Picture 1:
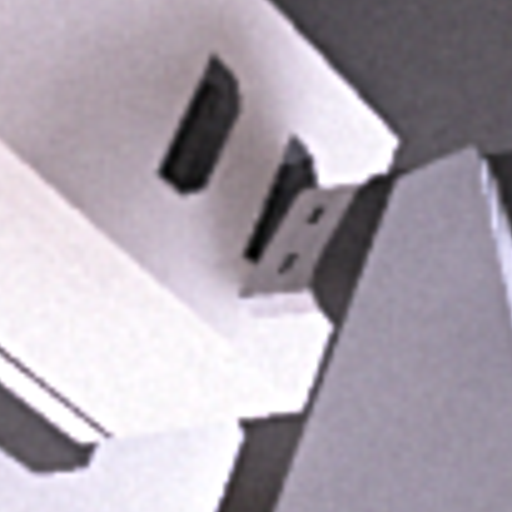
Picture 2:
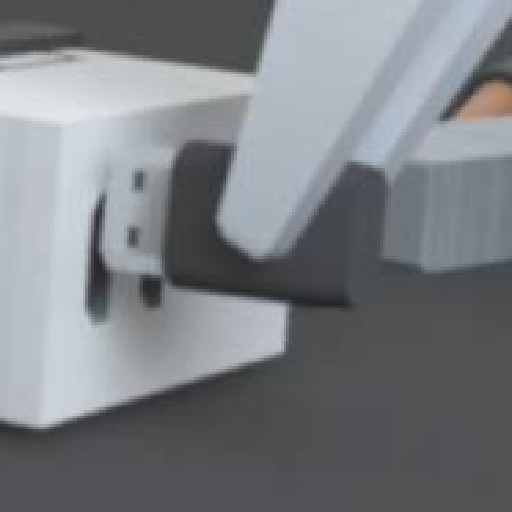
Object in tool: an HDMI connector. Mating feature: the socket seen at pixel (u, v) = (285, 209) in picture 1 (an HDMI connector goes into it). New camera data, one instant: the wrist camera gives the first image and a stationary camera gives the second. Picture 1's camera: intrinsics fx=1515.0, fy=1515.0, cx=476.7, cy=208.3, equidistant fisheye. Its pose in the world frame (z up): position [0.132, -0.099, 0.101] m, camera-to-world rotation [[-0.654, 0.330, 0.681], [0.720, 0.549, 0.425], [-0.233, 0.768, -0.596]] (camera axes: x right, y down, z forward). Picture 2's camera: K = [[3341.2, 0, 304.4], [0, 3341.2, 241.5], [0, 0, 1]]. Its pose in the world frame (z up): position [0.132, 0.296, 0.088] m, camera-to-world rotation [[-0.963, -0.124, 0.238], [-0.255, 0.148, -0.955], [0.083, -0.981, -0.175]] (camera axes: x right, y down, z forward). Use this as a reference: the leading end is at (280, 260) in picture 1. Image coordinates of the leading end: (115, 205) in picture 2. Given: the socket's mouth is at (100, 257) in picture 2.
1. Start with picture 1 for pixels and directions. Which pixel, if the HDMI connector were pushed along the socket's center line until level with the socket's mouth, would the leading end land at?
(267, 263)

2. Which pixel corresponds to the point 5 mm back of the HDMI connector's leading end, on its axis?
(321, 255)

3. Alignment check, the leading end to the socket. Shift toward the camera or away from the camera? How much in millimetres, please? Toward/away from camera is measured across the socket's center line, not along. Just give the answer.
away, 4 mm

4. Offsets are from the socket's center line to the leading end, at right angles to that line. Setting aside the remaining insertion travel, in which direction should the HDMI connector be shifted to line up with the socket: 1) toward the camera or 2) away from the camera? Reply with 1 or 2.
2

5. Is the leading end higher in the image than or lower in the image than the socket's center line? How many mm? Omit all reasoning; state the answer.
lower, 4 mm

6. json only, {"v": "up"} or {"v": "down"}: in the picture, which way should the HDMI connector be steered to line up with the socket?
{"v": "up"}

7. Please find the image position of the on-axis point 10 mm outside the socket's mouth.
(364, 187)

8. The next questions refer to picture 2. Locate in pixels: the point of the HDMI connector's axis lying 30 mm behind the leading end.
(348, 235)

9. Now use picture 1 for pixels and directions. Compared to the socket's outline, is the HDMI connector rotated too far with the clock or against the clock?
with

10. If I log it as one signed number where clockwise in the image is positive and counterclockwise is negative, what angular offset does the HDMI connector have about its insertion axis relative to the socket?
7.4°

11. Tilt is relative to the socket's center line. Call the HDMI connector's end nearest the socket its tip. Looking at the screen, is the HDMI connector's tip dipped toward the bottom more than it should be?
No

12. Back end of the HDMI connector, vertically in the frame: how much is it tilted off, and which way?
5.1°, down

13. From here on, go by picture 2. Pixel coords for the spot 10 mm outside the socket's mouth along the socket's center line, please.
(178, 272)

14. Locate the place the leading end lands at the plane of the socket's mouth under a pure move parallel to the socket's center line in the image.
(102, 202)

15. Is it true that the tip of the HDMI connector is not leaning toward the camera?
Yes
